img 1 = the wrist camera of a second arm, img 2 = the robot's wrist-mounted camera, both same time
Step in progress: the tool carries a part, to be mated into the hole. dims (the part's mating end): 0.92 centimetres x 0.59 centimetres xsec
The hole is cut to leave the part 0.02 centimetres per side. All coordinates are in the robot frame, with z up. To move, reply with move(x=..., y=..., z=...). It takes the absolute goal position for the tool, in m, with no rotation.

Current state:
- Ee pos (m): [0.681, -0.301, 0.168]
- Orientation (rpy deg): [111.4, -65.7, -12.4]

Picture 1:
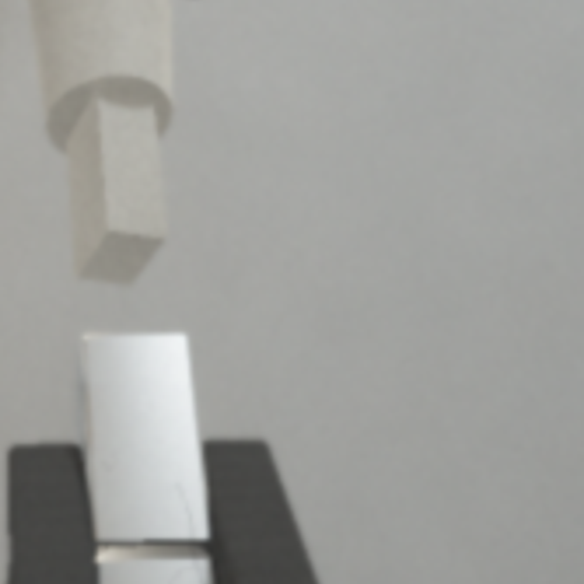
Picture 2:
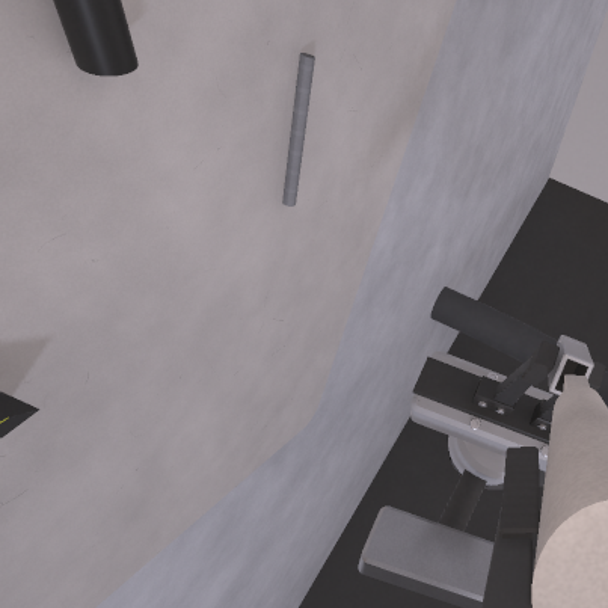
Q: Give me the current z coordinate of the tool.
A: 0.168

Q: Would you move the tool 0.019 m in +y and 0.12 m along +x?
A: move(x=0.801, y=-0.282, z=0.168)
